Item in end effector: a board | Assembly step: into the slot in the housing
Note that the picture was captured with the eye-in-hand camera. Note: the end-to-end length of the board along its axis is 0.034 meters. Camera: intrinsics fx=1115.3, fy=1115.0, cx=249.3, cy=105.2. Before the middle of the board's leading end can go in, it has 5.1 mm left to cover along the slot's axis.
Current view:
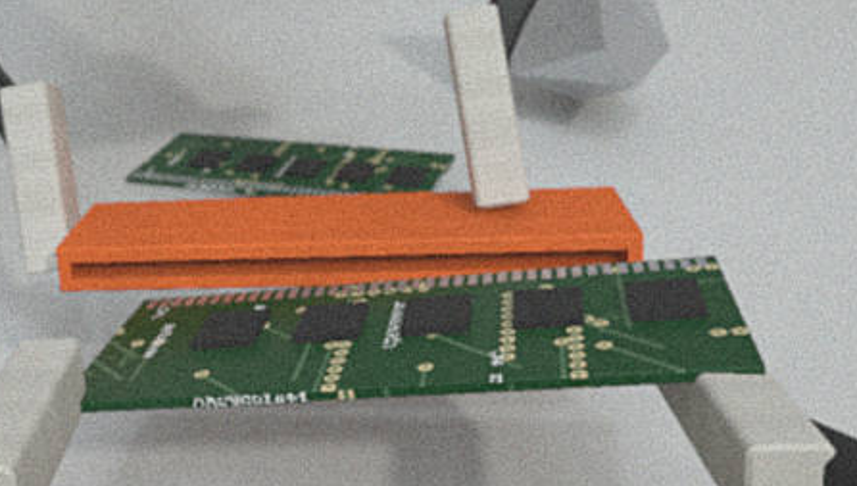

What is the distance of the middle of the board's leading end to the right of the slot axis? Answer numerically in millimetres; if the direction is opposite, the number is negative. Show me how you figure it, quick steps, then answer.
Leading end at (411, 283), slot at (340, 264)
Gap along the axis ≈ 5.1 mm
Pushed straight in, it lands at (410, 270)
Its miss has a component of 70.9 px to the right
Scale that way ≈ 6.76 px/mm
Offset = 70.9 / 6.76 = 10.5 mm
So: 10.5
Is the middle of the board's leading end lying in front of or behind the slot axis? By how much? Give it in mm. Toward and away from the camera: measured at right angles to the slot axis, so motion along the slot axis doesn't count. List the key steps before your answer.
Leading end at (411, 283), slot at (340, 264)
Gap along the axis ≈ 5.1 mm
Pushed straight in, it lands at (410, 270)
Its miss has a component of 1.7 px away from the viewer
Scale that way ≈ 6.32 px/mm
Offset = 1.7 / 6.32 = 0.3 mm
So: Behind, 0.3 mm
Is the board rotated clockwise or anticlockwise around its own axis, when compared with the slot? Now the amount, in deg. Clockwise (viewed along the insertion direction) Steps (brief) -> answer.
Across its leading end, its midline runs from (157, 303) to (700, 261)
Matched to the slot, that would run from (153, 278) to (701, 289)
So it's rolled about 6° anticlockwise
So: Anticlockwise, 6 degrees
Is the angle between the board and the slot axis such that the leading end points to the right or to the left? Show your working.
Leading end at (411, 283)
30 mm back along its center line: (386, 377)
If it were straight, that would be at (414, 378)
The difference has a component of 28.3 px to the left
At about 8.54 px/mm, that's 28.3 / 8.54 = 3.3 mm
Its rear end leans asin(3.3 / 30) = 6° that way, so its leading end points to the right
So: Right
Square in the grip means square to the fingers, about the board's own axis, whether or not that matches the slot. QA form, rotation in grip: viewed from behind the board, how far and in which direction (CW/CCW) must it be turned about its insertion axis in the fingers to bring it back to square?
6° CW
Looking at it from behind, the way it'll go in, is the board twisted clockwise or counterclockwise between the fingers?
counterclockwise
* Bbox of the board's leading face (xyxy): [156, 256, 700, 308]
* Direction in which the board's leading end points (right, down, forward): [0.24, -0.22, 0.95]
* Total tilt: 6 degrees
